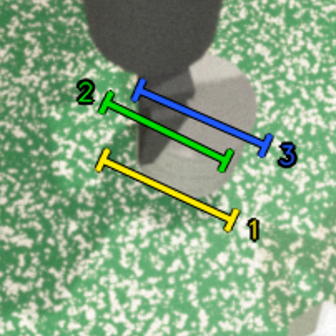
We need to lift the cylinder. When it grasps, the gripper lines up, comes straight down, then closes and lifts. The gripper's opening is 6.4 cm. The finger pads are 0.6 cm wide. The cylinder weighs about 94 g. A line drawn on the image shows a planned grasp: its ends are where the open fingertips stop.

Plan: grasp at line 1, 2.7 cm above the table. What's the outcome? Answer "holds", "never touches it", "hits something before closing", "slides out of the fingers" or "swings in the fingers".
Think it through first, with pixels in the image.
Open fingertips: (102, 160) and (231, 220)
Way in: clear.
Between the pads: nothing. They close 0.5 cm to the side of it.
Answer: never touches it
